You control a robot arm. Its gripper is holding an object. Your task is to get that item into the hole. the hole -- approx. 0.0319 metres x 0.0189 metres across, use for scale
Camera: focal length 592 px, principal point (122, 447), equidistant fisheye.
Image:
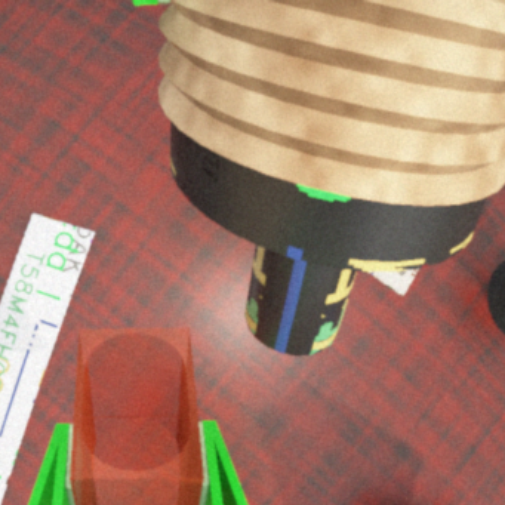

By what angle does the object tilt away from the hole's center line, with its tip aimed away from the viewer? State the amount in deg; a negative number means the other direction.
-0.3
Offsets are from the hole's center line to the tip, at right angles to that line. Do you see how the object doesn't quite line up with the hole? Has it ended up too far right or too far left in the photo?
It's ended up too far right.
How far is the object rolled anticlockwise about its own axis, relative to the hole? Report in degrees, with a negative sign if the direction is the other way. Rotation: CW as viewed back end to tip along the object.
-23.9
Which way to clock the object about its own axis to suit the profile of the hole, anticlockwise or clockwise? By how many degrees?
Anticlockwise, 23.9°
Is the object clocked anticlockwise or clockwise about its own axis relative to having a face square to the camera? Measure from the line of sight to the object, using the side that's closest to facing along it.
Clockwise
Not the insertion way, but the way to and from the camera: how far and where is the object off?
14 mm too far from the camera
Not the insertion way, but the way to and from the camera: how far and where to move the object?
14 mm closer to the camera
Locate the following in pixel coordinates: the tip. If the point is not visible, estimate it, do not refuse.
(298, 301)
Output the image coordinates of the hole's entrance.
(135, 395)
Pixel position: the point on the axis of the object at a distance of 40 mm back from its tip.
(343, 86)
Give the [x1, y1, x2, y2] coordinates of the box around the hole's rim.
[81, 334, 190, 470]
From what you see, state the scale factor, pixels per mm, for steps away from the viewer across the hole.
4.3
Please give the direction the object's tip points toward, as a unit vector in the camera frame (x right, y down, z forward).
[0.02, 0.57, 0.82]
